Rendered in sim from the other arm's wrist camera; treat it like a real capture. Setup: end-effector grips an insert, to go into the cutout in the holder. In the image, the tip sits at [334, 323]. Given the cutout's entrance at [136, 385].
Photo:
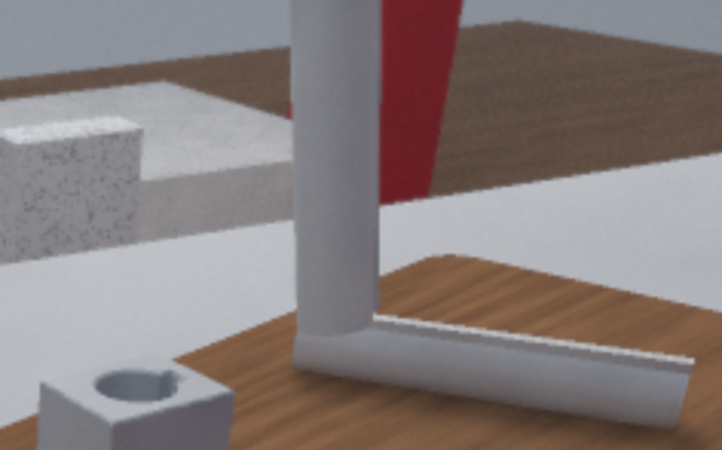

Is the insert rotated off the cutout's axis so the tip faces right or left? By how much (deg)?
8 degrees right

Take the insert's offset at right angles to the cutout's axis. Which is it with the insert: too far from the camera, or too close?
Too far from the camera, 27 mm.

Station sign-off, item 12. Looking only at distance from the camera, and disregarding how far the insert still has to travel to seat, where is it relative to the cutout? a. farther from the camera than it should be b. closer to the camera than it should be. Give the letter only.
a
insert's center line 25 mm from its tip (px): [333, 181]
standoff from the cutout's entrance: 3 mm
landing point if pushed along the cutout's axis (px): [331, 341]
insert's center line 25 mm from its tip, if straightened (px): [356, 180]
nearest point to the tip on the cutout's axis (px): [137, 366]
